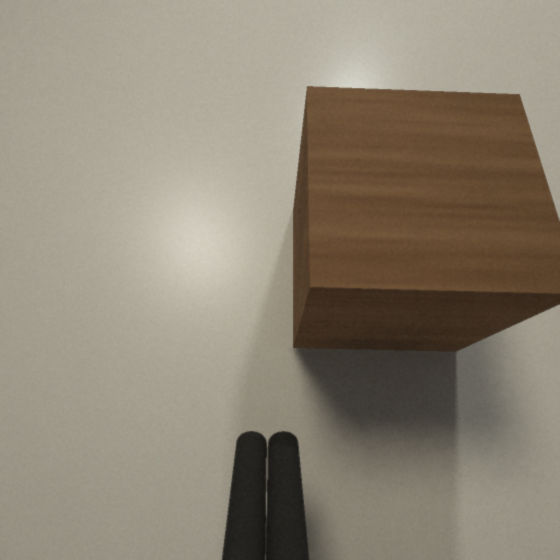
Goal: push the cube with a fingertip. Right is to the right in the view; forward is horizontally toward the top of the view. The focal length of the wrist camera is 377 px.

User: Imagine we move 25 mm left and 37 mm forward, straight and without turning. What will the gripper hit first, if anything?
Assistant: Nothing

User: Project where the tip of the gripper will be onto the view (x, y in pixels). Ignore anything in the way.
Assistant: (179, 315)

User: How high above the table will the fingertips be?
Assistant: 25 mm

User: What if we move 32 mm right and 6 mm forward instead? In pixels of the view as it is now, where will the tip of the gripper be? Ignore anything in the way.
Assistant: (391, 434)

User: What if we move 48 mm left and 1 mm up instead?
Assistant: (65, 463)

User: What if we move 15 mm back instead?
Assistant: (266, 535)

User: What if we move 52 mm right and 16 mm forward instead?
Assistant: (462, 394)

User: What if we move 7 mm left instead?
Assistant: (237, 462)
